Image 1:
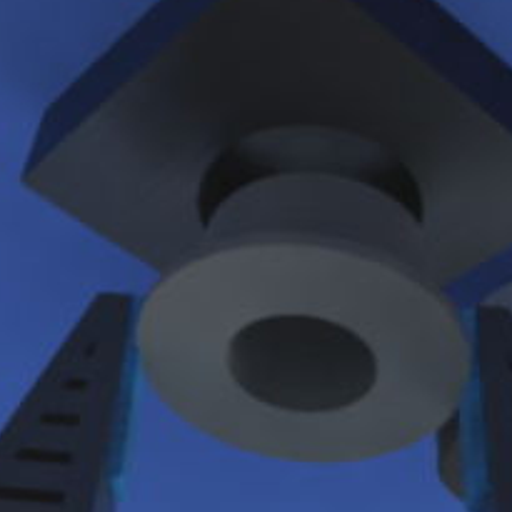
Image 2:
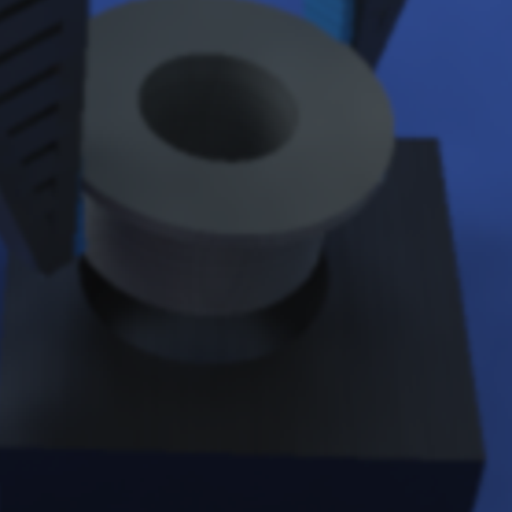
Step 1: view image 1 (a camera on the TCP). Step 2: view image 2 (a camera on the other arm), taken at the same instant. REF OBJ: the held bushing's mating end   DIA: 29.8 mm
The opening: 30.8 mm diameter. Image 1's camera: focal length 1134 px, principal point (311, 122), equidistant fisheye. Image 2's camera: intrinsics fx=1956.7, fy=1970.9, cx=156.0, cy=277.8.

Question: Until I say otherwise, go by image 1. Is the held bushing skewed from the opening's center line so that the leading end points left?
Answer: no
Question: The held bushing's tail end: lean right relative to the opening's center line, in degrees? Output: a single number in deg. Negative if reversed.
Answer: -3
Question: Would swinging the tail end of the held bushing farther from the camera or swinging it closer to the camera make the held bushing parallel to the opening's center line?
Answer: farther
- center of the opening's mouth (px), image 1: (309, 211)
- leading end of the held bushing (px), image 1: (316, 259)
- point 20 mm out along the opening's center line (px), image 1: (300, 326)
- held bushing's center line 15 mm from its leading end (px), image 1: (304, 345)
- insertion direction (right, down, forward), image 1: [0.06, -0.65, 0.76]
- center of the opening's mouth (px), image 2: (203, 268)
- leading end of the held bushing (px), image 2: (197, 222)
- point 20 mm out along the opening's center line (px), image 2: (214, 145)
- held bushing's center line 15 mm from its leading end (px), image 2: (214, 127)
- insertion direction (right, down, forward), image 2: [-0.04, 0.70, 0.72]
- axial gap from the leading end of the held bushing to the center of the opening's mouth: 8 mm
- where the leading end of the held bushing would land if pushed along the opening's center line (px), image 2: (193, 272)
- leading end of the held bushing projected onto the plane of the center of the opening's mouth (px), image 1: (320, 213)
